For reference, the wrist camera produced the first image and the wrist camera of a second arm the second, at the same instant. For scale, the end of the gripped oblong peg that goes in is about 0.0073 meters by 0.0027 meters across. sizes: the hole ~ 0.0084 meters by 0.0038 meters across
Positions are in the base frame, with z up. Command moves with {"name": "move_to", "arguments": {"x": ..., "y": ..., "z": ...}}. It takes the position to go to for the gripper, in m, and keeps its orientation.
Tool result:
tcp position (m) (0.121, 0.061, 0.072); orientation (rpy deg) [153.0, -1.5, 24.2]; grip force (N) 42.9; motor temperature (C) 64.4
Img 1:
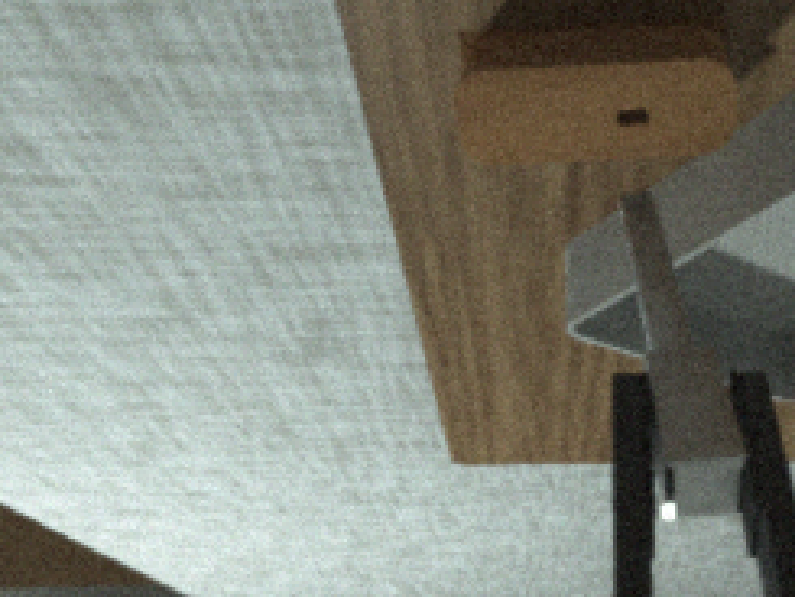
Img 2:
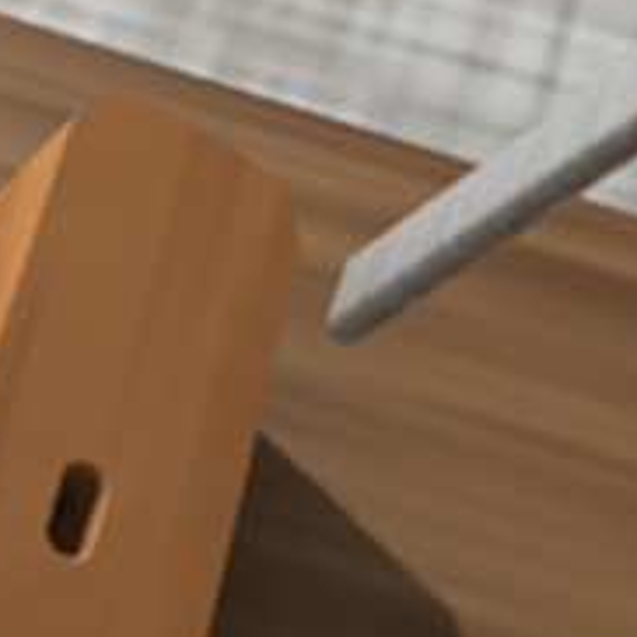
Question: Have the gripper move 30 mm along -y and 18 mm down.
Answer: {"name": "move_to", "arguments": {"x": 0.121, "y": 0.031, "z": 0.054}}
